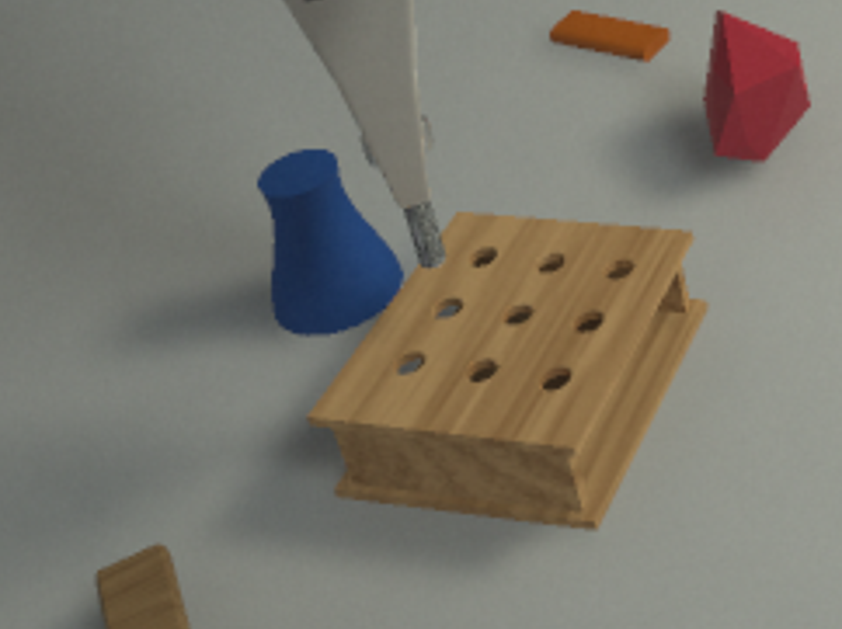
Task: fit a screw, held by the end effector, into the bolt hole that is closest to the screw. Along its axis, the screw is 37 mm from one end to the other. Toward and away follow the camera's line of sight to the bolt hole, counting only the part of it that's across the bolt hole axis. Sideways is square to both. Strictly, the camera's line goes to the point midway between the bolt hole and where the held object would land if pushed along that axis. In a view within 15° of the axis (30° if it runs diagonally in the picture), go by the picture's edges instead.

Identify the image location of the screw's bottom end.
(433, 260)

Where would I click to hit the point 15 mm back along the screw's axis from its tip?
(417, 208)

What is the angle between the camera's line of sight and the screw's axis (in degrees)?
52.7 deg

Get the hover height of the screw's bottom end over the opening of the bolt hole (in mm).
14.6 mm

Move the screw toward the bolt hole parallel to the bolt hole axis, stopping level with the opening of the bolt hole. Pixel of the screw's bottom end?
(448, 309)
